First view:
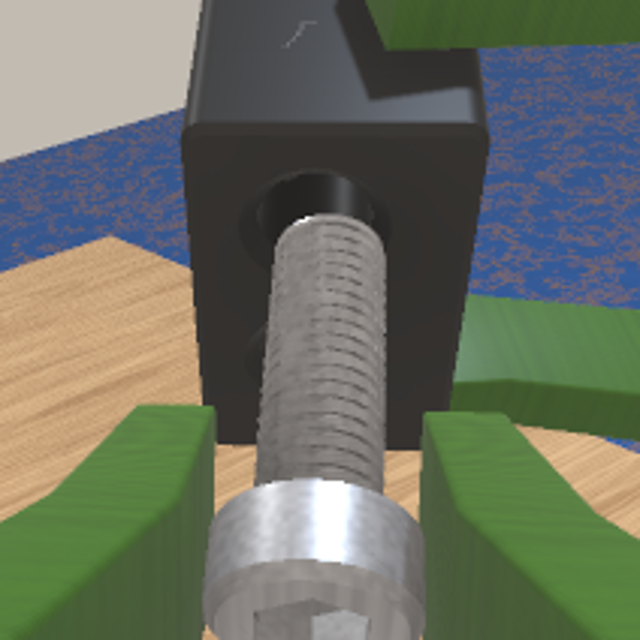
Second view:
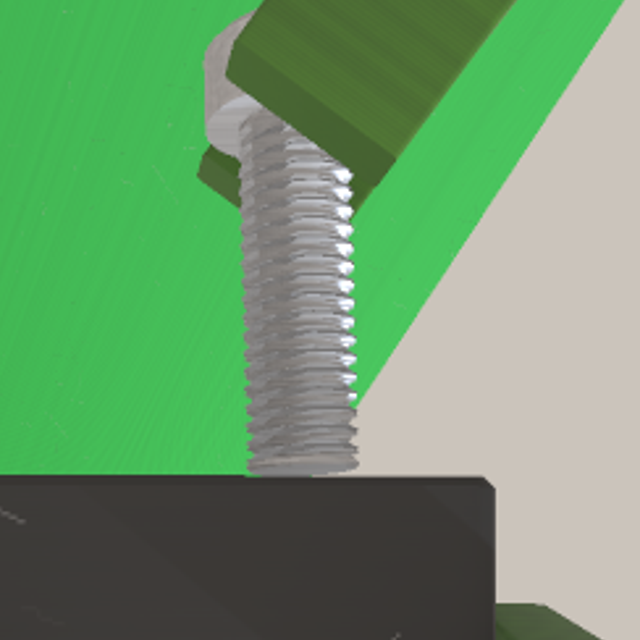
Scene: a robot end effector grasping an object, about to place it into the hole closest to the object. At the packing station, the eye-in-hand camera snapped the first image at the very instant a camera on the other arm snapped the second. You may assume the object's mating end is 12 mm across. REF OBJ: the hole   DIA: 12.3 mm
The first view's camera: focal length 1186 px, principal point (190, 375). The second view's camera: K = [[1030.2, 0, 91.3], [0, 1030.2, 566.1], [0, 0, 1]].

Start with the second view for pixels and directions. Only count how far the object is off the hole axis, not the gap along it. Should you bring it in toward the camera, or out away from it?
Out away from it

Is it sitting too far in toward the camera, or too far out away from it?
Too far in toward the camera

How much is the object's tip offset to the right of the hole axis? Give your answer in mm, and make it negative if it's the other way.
-1.3

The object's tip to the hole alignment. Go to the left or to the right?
right

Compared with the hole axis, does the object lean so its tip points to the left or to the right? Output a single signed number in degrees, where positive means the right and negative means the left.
1
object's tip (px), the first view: (329, 252)
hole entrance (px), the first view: (314, 229)
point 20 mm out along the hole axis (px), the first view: (310, 366)
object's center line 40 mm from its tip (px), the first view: (314, 574)
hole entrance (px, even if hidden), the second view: (314, 489)
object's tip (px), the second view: (302, 470)
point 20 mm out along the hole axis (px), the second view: (314, 301)
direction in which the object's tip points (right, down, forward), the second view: [0.02, 1.00, -0.02]
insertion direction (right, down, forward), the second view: [0.00, 1.00, 0.00]
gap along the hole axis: 1.9 mm
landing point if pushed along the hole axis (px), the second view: (302, 488)
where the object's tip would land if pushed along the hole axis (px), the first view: (329, 241)

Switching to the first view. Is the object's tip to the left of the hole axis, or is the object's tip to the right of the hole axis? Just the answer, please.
right

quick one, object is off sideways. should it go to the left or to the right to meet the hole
to the left
